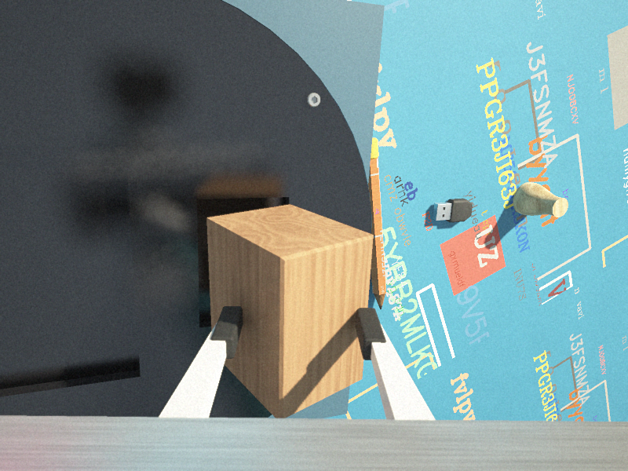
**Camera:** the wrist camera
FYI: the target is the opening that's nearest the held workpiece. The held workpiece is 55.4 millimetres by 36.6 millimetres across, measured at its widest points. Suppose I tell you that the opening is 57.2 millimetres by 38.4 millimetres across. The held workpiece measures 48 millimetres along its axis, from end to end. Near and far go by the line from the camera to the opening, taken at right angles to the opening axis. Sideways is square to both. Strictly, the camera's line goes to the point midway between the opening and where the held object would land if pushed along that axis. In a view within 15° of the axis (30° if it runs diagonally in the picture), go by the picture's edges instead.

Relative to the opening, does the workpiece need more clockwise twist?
Yes.

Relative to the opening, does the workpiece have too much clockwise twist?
No.

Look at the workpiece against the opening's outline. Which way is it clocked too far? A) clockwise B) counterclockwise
B

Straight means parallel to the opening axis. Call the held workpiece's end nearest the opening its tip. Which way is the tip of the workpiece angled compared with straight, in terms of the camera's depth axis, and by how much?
Toward the camera, 9°

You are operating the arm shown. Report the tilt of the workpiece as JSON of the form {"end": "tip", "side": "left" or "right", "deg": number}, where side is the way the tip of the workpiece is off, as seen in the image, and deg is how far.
{"end": "tip", "side": "left", "deg": 16}
